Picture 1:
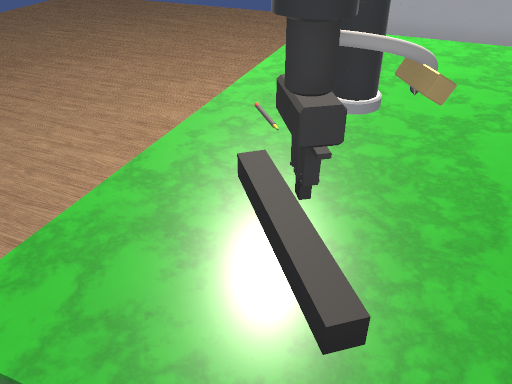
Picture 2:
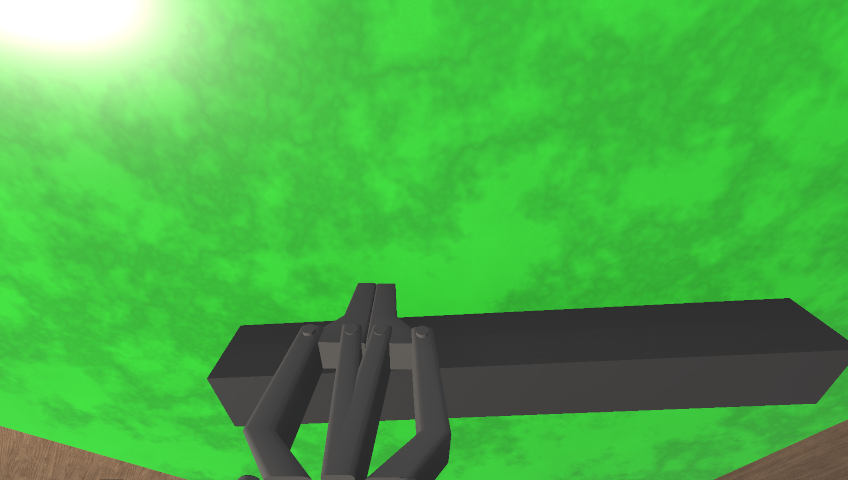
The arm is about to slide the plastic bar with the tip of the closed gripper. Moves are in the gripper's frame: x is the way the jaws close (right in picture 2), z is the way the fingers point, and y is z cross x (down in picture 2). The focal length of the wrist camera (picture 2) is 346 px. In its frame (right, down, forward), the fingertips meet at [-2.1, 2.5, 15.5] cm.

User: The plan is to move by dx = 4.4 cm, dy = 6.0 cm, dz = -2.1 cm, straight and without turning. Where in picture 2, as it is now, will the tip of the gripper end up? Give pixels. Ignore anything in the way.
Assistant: [469, 421]

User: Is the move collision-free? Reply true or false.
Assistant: false
